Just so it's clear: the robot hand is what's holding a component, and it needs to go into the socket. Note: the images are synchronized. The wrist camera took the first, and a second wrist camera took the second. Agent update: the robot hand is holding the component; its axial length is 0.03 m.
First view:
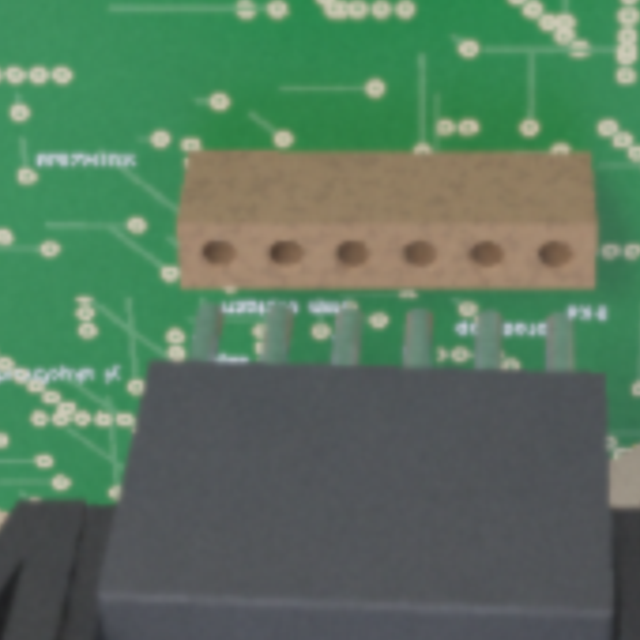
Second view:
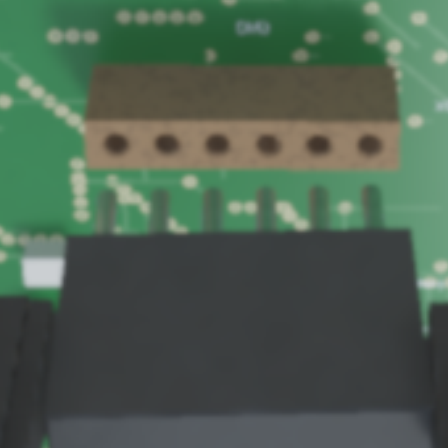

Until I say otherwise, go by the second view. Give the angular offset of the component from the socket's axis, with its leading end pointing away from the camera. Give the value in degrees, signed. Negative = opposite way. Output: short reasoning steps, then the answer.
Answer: If it were straight, the component would be seen about 41° from end-on
It's seen about 40° from end-on
Its back end leans 41 - 40 = 1° towards the camera, so its leading end points away from the camera
=> 1
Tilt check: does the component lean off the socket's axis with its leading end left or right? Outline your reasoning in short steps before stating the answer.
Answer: Leading end at (239, 194)
30 mm back along its center line: (240, 437)
If it were straight, that would be at (227, 440)
The difference has a component of 13.4 px right
At about 12.28 px/mm, that's 13.4 / 12.28 = 1.1 mm
Its back end leans asin(1.1 / 30) = 2° that way, so its leading end points left
=> Left
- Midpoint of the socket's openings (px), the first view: (387, 256)
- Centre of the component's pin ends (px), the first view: (385, 318)
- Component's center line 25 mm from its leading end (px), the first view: (360, 576)
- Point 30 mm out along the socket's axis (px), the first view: (375, 548)
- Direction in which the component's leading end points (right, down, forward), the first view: [0.05, -0.50, 0.86]
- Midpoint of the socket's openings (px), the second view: (242, 145)
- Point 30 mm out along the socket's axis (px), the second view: (230, 371)
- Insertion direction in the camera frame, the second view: [0.01, -0.50, 0.87]
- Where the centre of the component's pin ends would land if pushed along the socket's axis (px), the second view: (241, 146)
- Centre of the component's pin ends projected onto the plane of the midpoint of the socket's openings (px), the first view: (387, 255)
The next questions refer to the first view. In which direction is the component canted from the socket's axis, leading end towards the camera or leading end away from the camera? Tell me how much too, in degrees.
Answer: Towards, 1°
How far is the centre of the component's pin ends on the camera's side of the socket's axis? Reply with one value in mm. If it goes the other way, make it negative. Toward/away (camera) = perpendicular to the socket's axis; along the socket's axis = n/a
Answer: 0.1
